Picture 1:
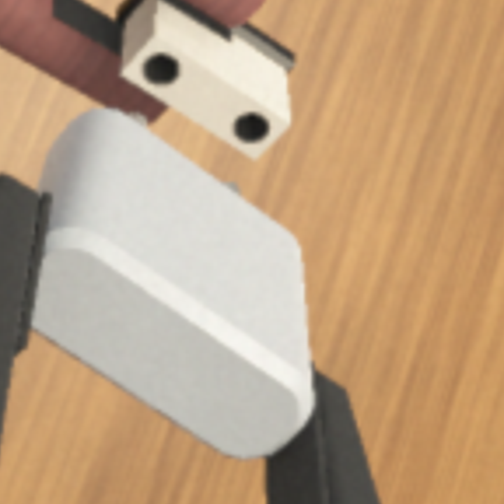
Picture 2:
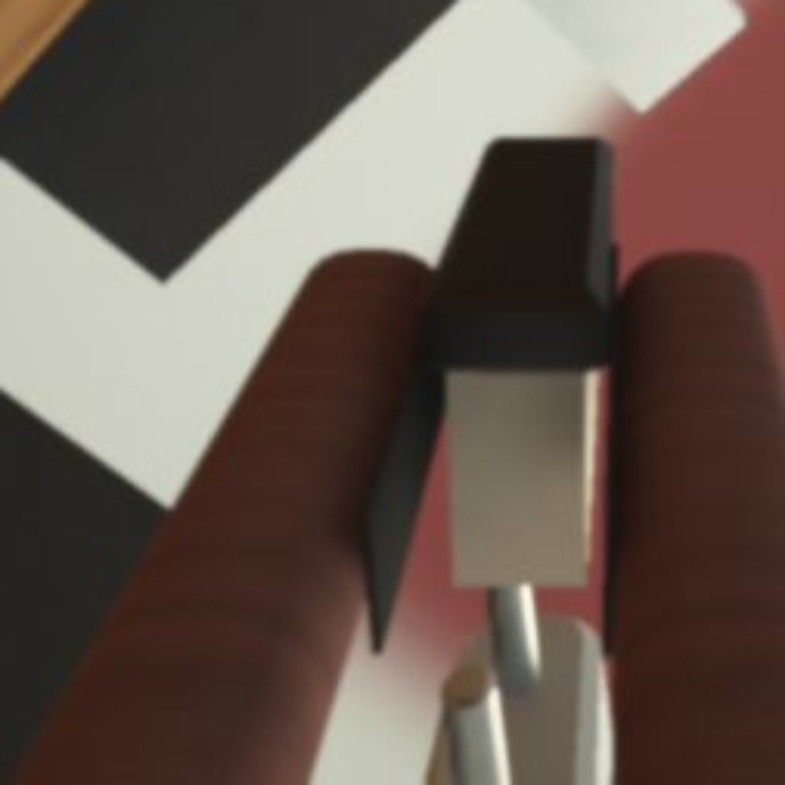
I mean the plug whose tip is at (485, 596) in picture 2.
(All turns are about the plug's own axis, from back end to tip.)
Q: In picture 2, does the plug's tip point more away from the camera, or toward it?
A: toward
